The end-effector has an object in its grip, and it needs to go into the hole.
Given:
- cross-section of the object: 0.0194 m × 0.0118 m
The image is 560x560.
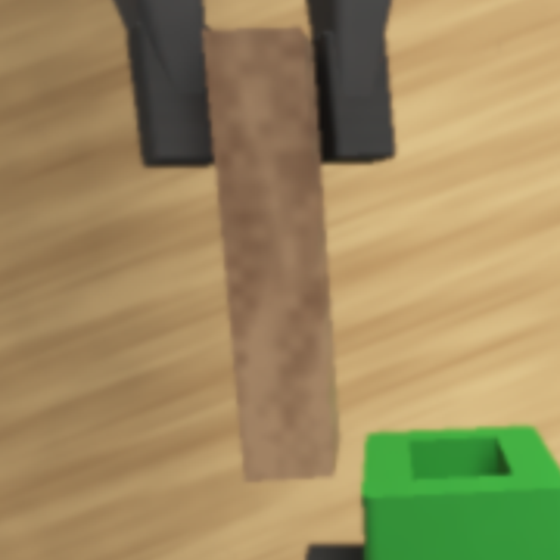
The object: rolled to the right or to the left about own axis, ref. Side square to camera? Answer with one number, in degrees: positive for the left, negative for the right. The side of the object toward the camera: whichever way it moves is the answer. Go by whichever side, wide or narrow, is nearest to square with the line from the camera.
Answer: 6
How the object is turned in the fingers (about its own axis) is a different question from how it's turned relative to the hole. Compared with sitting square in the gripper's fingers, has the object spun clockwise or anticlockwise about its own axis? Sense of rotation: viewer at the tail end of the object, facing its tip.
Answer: Clockwise
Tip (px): [295, 460]
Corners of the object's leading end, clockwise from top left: [261, 445], [340, 440], [334, 477], [244, 482]
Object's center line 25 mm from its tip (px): [281, 283]
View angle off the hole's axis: 75 degrees
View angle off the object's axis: 75 degrees
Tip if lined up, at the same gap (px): [457, 449]
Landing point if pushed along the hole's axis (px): [296, 467]
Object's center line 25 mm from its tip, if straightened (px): [283, 283]
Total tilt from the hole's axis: 1 degree
